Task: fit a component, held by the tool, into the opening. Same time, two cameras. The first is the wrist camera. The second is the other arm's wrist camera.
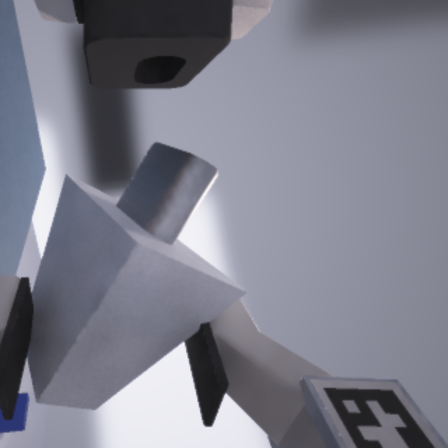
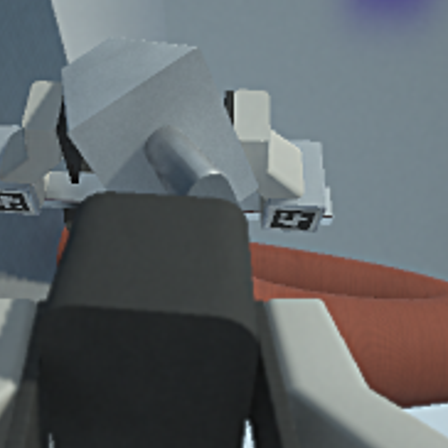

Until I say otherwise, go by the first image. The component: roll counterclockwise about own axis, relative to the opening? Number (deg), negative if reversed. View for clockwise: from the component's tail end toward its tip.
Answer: -25.8
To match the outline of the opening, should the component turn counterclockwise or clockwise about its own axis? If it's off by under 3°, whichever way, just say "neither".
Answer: counterclockwise
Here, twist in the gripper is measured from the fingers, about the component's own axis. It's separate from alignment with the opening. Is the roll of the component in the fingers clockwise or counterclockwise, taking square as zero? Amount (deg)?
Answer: clockwise, 25.6°
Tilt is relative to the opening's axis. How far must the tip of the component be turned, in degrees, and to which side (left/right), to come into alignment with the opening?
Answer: 29.1 degrees, left
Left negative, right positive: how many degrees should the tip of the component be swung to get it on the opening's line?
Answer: -29.1°
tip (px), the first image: (184, 155)
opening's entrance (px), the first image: (156, 71)
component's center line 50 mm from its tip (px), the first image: (88, 312)
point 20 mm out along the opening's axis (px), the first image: (154, 152)
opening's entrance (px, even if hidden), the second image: (177, 278)
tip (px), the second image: (218, 212)
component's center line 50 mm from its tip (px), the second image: (128, 112)
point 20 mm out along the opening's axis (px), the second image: (182, 212)
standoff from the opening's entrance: 20.8 mm
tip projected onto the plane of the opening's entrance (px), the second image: (218, 281)
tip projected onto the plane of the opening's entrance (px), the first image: (187, 71)
